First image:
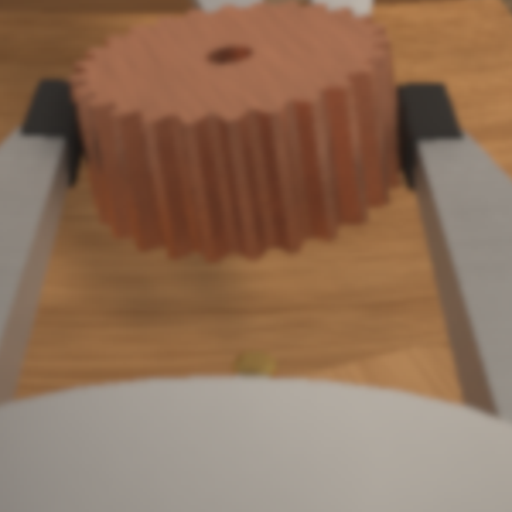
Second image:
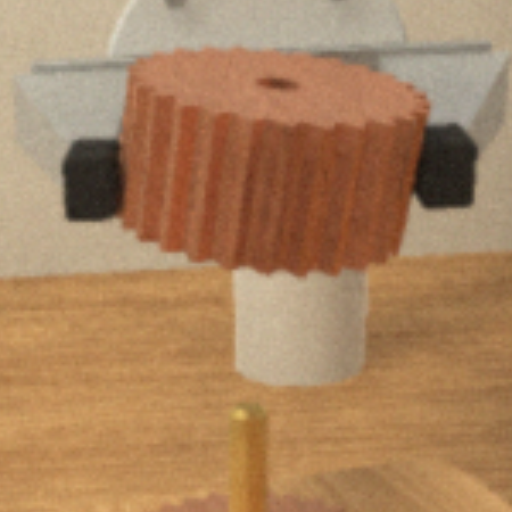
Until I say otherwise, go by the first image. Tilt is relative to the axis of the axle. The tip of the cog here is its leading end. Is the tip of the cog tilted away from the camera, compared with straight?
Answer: No
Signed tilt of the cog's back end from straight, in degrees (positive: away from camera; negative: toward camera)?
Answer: +6°
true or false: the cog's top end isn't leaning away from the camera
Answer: false
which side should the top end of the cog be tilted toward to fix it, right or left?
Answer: right
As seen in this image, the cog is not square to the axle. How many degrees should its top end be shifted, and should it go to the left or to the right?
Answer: 8 degrees, to the right
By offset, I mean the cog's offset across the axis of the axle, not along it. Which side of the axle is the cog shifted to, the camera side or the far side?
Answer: The far side, 6.0 mm.
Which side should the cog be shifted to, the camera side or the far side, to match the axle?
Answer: The camera side, 6.0 mm.
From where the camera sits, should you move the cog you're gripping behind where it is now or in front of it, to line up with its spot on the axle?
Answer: In front
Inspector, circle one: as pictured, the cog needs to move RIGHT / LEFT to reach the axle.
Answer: Right
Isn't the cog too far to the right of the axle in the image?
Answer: No
